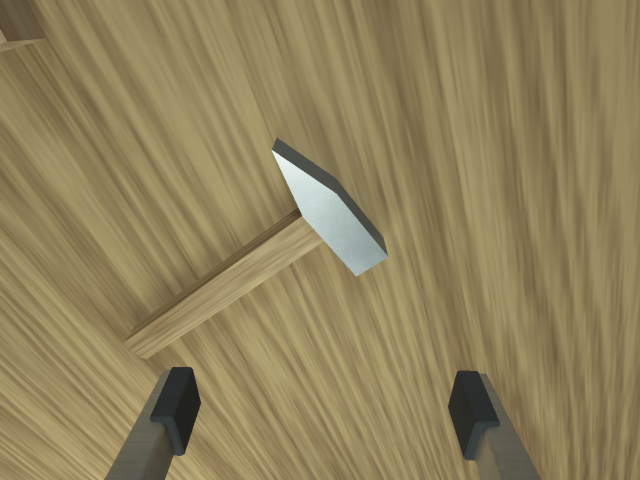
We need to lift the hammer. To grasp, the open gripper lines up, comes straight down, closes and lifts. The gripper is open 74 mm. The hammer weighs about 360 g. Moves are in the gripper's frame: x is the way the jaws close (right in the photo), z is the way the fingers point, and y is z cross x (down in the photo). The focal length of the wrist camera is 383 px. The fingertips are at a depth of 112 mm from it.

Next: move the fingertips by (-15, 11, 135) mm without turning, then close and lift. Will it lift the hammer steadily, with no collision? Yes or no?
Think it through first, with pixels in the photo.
Open fingertips: (240, 212) and (362, 213)
Their height above the table: 9 mm
Way in: a finger hits the hammer at (364, 235).
Answer: No
